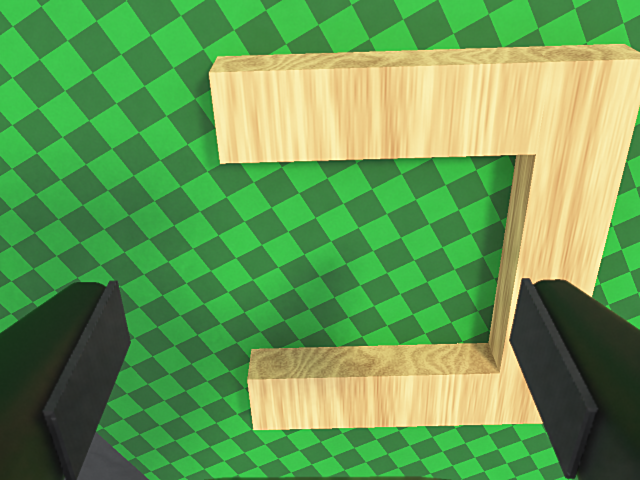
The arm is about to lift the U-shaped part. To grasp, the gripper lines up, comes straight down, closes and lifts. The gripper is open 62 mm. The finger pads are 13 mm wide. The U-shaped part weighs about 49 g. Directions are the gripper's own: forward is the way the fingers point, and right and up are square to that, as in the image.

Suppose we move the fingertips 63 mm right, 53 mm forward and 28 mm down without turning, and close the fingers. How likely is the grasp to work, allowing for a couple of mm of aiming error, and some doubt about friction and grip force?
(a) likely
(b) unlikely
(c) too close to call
b
